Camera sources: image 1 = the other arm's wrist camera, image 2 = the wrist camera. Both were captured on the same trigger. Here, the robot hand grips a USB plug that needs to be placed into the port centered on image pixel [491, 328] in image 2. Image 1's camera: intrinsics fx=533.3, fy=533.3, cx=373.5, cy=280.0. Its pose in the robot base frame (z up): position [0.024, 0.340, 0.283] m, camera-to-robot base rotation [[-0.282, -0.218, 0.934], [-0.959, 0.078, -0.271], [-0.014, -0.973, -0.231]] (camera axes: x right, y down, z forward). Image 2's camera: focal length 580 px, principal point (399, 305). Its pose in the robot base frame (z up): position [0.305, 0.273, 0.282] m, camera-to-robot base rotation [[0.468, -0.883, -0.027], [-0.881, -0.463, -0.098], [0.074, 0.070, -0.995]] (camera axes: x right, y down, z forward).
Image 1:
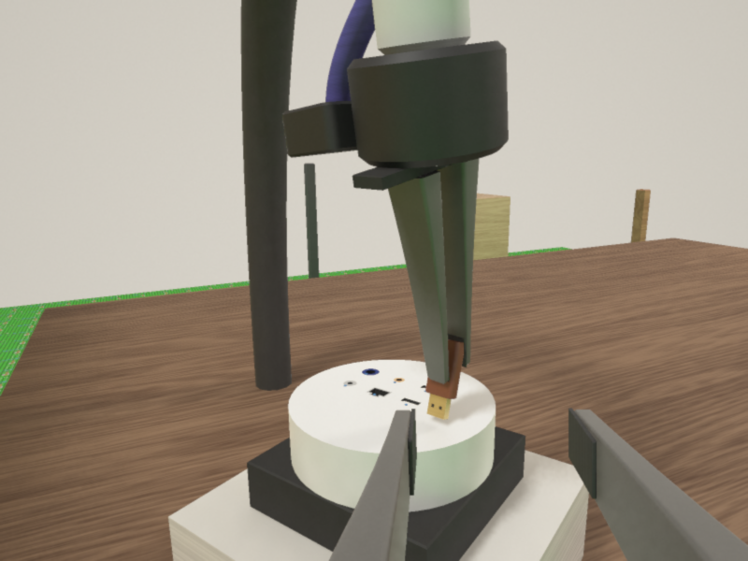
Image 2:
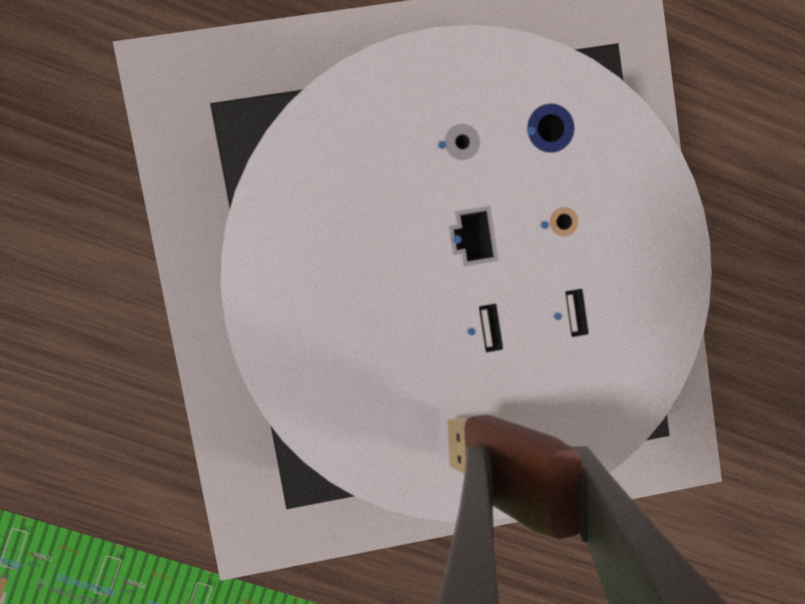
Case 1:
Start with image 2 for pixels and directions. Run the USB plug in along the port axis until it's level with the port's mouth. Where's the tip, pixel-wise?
(453, 437)
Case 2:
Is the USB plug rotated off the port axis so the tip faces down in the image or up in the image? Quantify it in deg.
Down, 4°
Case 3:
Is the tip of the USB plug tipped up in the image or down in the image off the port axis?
Down
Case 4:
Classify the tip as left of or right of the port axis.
Left
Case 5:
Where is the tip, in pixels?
(456, 441)
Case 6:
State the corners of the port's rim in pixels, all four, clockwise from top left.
(478, 306), (496, 303), (503, 349), (485, 352)
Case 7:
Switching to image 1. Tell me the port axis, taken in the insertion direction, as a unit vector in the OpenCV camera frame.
[0.01, 0.97, 0.23]
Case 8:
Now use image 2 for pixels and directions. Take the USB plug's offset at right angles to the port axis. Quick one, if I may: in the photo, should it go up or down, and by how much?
Up, 28 mm
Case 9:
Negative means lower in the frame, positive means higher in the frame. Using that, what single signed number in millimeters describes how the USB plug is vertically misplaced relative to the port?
-28 mm
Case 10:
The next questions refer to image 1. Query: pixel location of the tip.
(437, 416)
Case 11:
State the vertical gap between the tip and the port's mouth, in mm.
4 mm
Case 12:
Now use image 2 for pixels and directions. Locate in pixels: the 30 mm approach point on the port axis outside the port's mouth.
(524, 343)
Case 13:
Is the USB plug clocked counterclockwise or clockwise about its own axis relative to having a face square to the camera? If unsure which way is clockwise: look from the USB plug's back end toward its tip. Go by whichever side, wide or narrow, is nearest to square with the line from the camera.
Counterclockwise
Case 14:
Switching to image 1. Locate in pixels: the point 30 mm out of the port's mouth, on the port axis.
(410, 355)
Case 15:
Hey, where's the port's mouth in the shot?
(410, 401)
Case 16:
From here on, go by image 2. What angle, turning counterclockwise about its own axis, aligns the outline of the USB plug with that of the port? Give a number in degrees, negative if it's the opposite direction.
+7
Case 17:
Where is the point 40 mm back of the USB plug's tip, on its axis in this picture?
(554, 488)
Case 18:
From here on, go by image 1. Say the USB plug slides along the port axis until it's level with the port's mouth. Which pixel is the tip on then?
(437, 423)
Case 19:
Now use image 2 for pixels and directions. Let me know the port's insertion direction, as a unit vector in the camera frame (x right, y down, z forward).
[-0.07, -0.07, 0.99]
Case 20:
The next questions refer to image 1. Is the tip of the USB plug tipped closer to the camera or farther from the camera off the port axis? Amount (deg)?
Closer, 16°
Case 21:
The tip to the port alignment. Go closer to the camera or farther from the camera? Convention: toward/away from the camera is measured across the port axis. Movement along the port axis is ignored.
Farther
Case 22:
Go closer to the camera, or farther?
Farther.
